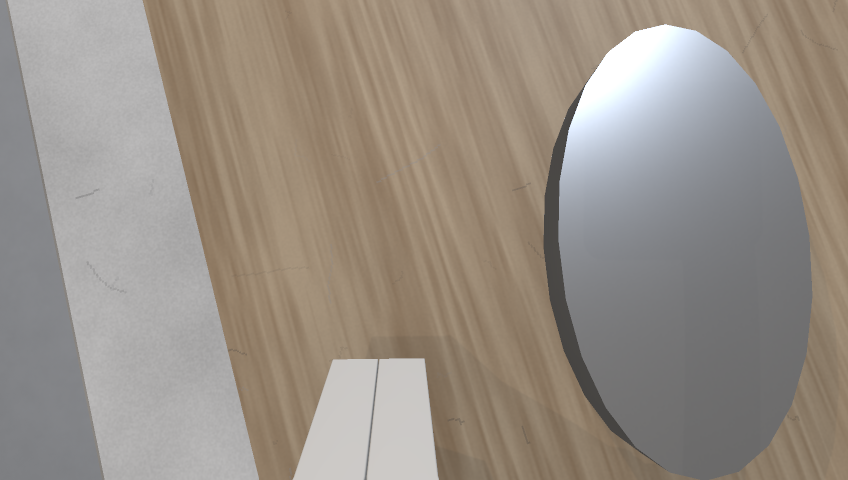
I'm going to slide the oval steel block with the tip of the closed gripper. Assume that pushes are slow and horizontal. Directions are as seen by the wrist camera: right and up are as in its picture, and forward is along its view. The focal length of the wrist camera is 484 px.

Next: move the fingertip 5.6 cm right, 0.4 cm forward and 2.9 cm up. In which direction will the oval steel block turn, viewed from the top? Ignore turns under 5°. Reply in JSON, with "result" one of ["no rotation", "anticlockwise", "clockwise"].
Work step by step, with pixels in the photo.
The push goes from [381, 398] to [618, 270].
In the photo, it goes mostly right.
The center of mass is at [668, 241]. Projected to the push's height, it's at [672, 240].
The push's line passes through the center of mass.
Pushing right, through the center of mass, slides it with almost no turn.
Answer: {"result": "no rotation"}
